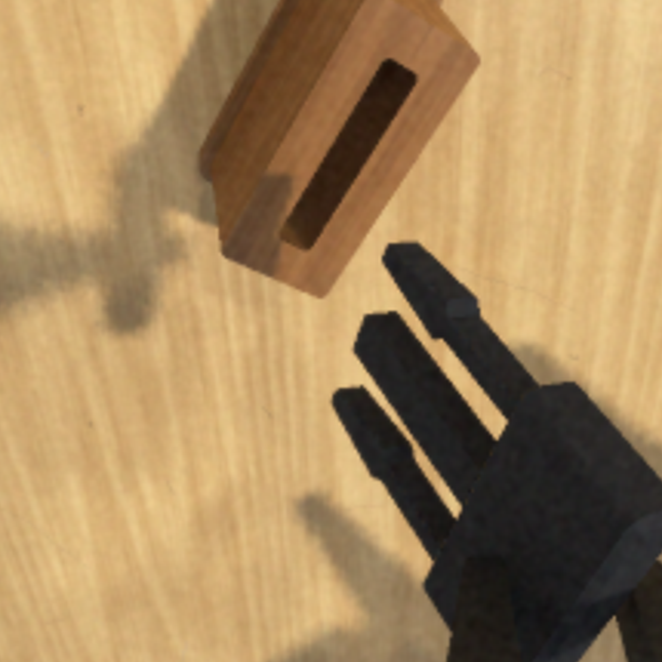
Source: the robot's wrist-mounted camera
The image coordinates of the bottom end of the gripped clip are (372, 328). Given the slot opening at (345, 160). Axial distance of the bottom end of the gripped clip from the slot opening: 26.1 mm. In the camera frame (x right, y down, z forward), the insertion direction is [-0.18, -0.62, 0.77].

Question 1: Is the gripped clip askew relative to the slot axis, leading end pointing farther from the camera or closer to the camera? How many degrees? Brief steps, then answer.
If it were straight, the gripped clip would be seen about 36° from end-on
It's seen about 52° from end-on
Its back end leans 52 - 36 = 16° farther from the camera, so its leading end points closer to the camera
Answer: closer, 16 degrees

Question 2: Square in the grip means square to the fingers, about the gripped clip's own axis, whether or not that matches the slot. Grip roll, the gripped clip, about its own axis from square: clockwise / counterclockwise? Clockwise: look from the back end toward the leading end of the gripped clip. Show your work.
Across its leading end, its midline runs from (356, 329) to (388, 326)
Square in the fingers, that would run from (355, 334) to (389, 321)
So it's rolled about 19° clockwise
Answer: clockwise

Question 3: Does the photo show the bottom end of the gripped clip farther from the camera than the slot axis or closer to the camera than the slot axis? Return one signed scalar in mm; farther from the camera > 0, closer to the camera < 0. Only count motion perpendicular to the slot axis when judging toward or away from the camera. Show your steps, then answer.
Leading end at (372, 328), slot at (345, 160)
Gap along the axis ≈ 26.1 mm
Pushed straight in, it lands at (341, 232)
Its miss has a component of 66.2 px farther from the camera
Scale that way ≈ 6.11 px/mm
Offset = 66.2 / 6.11 = 10.8 mm
Answer: 10.8

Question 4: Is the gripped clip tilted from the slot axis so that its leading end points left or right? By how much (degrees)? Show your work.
Leading end at (372, 328)
30 mm back along its center line: (496, 497)
If it were straight, that would be at (423, 484)
The difference has a component of 65.3 px right
At about 9.15 px/mm, that's 65.3 / 9.15 = 7.1 mm
Its back end leans asin(7.1 / 30) = 14° that way, so its leading end points left
Answer: left, 14 degrees

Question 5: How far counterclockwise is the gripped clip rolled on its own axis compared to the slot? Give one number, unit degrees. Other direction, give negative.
18

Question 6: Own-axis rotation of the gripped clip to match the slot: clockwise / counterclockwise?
clockwise

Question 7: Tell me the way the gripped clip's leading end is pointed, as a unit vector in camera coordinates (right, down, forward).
[-0.46, -0.68, 0.57]
